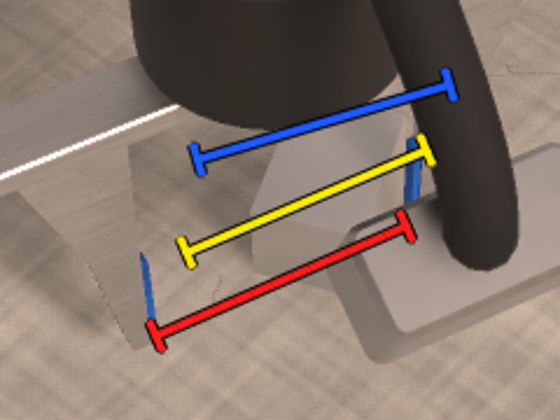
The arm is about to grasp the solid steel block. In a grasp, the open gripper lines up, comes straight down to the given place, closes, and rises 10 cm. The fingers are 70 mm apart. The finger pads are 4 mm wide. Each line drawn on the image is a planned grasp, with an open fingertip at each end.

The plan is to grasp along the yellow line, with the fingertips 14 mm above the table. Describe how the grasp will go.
It's held firmly, and lifts cleanly.
